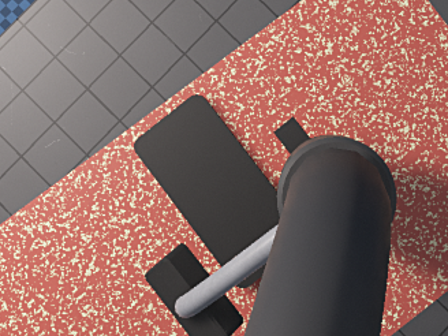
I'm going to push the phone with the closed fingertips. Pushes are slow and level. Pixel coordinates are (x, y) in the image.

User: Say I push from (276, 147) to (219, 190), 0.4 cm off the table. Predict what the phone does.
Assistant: It slides along with almost no turn.
